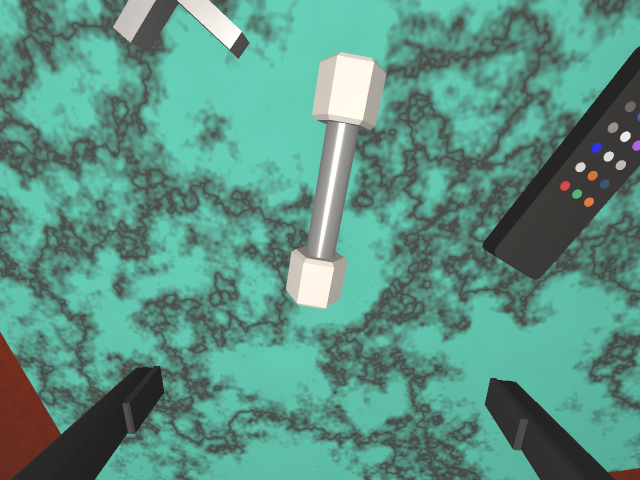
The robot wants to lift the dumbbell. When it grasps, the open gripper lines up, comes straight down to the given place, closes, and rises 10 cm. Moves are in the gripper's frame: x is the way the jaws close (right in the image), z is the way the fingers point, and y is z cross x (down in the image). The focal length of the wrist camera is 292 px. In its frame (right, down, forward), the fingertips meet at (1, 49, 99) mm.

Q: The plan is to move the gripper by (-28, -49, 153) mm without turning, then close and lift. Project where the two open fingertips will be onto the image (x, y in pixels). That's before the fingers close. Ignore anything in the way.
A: (225, 188) and (361, 191)

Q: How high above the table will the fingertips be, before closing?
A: 13 mm

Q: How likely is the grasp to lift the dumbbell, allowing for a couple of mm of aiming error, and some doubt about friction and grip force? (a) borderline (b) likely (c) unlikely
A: b

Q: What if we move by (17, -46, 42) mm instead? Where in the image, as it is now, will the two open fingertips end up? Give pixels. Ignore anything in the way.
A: (241, 222) and (495, 228)

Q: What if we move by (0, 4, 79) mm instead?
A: (234, 288) and (417, 294)

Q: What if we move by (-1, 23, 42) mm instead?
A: (212, 356) and (433, 363)

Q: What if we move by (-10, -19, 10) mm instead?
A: (144, 314) and (454, 324)
